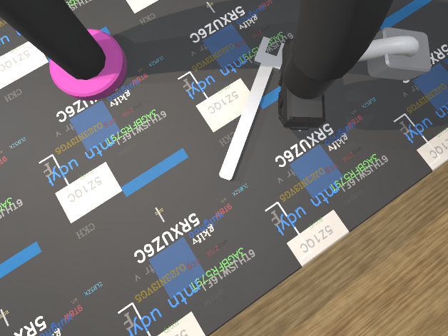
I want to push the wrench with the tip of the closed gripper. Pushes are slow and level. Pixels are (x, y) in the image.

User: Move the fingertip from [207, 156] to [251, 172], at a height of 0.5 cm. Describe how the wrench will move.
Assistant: It slides, and turns counterclockwise by about 20° (seen from above).
